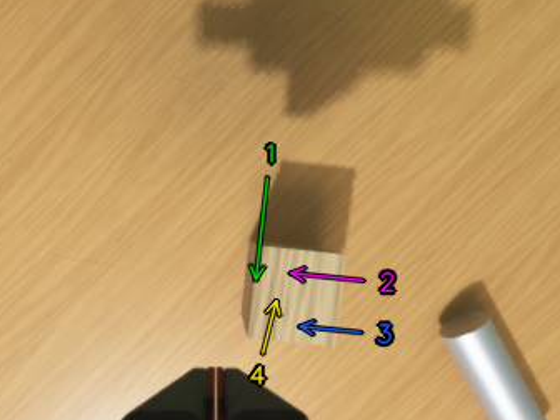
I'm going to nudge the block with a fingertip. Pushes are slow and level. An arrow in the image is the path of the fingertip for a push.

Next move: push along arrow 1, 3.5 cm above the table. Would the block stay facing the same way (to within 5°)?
No.

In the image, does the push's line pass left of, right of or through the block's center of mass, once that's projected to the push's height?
Left of it

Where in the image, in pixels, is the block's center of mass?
[287, 288]

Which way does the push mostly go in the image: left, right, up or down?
down

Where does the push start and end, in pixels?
From [267, 177] to [255, 279]
